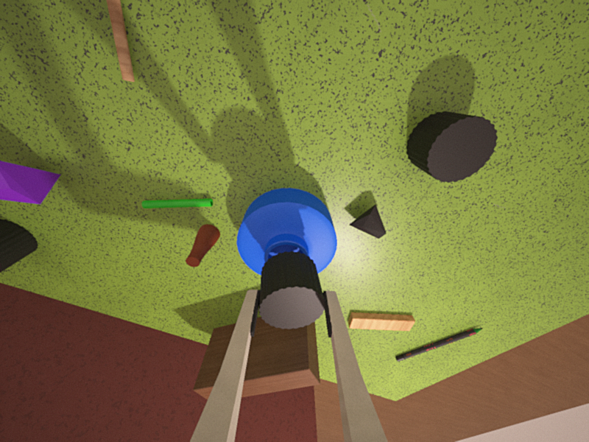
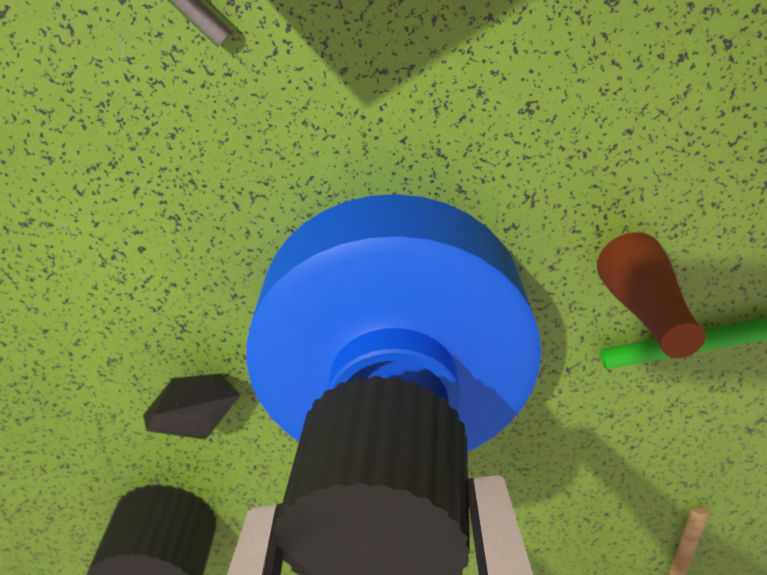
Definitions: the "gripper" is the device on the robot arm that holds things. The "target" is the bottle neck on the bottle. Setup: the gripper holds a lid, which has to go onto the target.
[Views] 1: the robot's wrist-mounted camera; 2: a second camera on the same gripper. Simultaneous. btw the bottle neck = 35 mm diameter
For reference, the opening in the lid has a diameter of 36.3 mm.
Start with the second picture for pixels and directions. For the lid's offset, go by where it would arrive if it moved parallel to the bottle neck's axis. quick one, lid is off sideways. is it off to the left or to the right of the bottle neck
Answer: to the left
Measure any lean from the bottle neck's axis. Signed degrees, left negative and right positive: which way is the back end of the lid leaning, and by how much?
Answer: -5.2°
